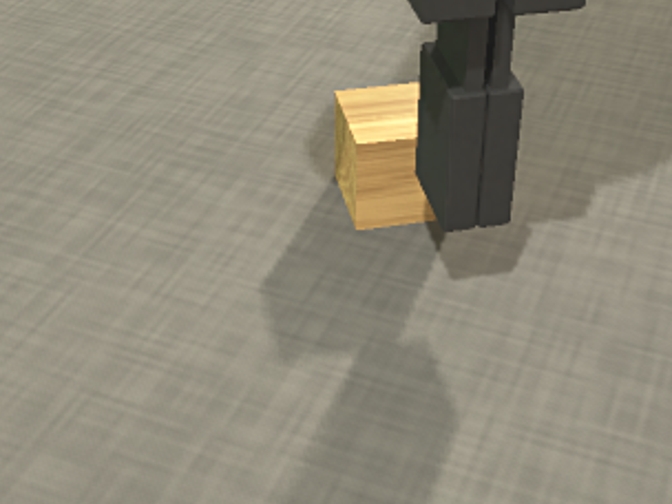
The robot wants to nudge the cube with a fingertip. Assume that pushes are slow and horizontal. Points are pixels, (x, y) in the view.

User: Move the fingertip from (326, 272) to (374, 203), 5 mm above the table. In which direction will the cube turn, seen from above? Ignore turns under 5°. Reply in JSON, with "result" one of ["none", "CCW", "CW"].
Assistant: {"result": "CW"}
